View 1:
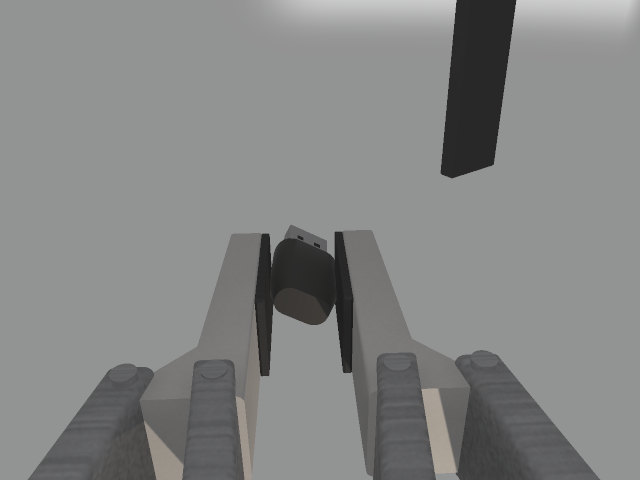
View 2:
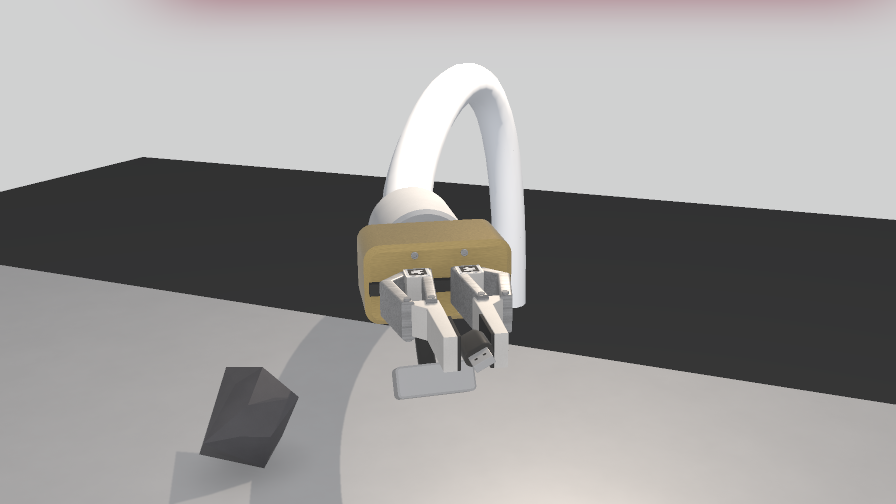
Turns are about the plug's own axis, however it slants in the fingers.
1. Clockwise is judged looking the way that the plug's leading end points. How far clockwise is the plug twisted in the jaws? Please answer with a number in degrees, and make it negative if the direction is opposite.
+28
